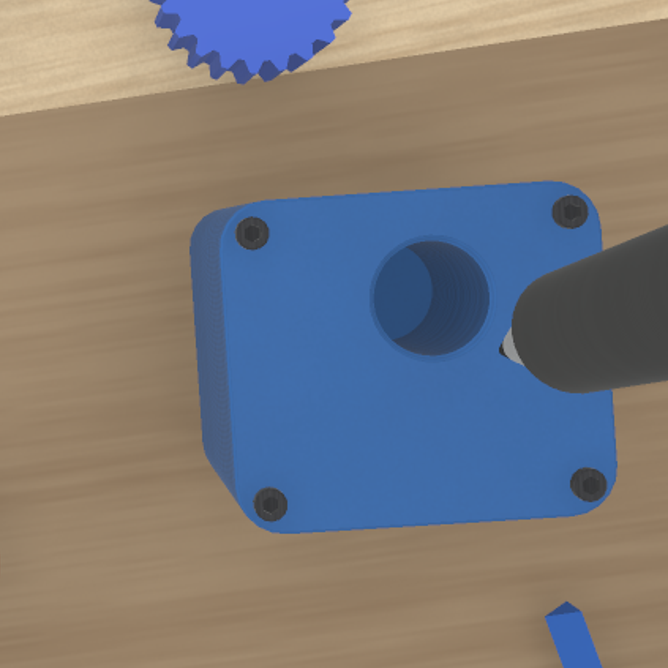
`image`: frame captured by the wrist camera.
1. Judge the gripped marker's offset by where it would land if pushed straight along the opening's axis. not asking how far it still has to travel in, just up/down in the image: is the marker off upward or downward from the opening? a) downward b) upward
a

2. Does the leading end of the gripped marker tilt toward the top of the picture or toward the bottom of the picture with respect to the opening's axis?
Down

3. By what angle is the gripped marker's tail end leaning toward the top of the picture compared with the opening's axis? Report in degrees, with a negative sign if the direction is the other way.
10

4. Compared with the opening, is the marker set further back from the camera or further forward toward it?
Further back

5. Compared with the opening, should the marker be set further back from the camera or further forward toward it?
Further forward
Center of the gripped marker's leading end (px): (504, 350)
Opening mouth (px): (433, 298)
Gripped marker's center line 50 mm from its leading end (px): (654, 308)
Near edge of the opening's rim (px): (376, 287)
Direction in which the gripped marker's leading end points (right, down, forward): [0.02, 0.18, 0.98]

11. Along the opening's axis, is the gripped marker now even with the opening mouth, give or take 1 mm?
No
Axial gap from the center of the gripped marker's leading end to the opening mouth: 14.1 mm
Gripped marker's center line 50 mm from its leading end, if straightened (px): (656, 387)
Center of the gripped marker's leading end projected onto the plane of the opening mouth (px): (474, 343)
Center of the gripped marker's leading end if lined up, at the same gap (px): (460, 302)
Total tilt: 11°
